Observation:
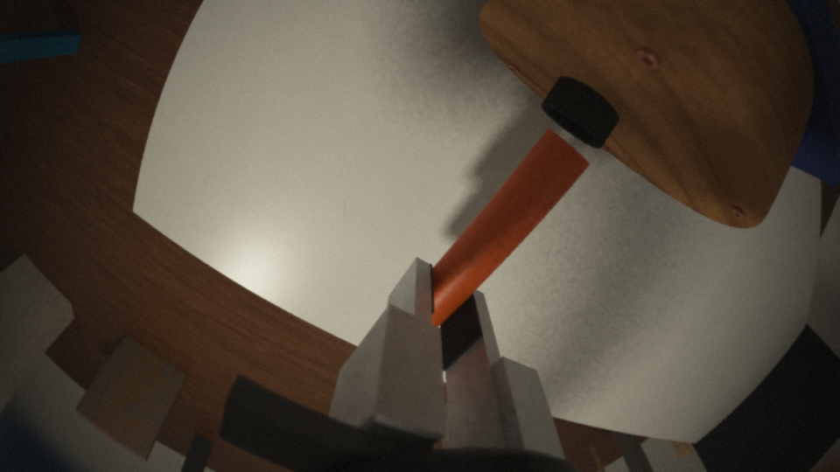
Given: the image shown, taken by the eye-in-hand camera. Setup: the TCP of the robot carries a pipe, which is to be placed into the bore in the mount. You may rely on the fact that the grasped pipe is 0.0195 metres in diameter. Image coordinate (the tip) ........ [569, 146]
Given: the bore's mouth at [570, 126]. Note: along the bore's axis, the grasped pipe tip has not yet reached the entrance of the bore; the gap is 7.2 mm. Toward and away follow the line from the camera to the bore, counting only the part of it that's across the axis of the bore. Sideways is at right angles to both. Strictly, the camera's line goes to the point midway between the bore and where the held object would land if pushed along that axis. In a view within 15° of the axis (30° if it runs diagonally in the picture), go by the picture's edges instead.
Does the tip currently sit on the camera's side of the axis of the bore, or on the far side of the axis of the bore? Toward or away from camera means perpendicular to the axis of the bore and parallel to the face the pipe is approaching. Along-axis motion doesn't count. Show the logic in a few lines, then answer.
Tip at [569, 146], bore at [570, 126]
Gap along the axis ≈ 7.2 mm
Pushed straight in, it lands at [580, 130]
Its miss has a component of 2.6 px towards the camera
Scale that way ≈ 0.54 px/mm
Offset = 2.6 / 0.54 = 4.8 mm
So: Camera's side
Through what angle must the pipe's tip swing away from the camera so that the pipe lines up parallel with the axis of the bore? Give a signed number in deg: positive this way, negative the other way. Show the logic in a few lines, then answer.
Tip at [569, 146]
50 mm back along its center line: [483, 246]
If it were straight, that would be at [488, 255]
The difference has a component of 3.1 px away from the camera
At about 0.71 px/mm, that's 3.1 / 0.71 = 4.4 mm
Its back end leans asin(4.4 / 50) = 5° that way, so its tip points towards the camera
So: +5
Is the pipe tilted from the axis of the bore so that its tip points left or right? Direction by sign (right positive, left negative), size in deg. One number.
+4
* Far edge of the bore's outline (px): [568, 130]
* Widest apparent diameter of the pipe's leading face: 55 px
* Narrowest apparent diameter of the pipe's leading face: 3 px
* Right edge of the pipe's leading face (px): [589, 164]
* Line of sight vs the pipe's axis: 86°
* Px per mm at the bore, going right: 2.7
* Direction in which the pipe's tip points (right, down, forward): [0.54, -0.71, -0.46]
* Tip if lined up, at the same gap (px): [560, 142]
